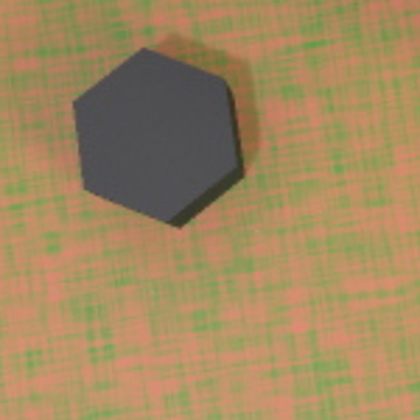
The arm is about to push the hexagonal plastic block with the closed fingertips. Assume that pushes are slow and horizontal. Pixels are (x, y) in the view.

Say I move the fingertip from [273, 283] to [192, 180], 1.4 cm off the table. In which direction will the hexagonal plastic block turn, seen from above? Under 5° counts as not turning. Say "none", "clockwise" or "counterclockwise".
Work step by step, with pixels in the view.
In the view, it goes mostly up.
The center of mass is at [162, 140].
The push's line passes through the center of mass.
Pushing up, through the center of mass, slides it with almost no turn.
Answer: none
